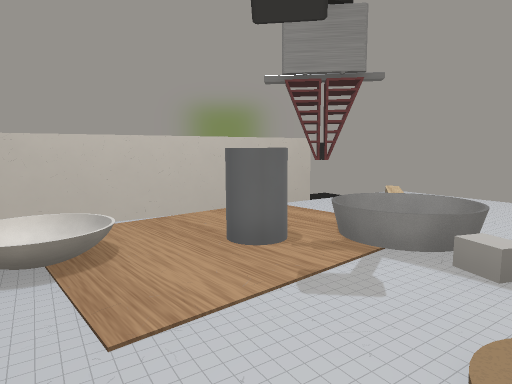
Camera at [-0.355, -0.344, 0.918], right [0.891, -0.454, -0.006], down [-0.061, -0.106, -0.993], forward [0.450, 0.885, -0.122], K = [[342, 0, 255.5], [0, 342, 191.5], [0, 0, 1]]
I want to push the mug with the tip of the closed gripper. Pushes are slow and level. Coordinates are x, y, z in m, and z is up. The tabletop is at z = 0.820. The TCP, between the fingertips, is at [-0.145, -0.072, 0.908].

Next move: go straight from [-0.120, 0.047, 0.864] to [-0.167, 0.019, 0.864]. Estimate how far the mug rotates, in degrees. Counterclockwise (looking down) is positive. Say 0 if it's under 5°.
17
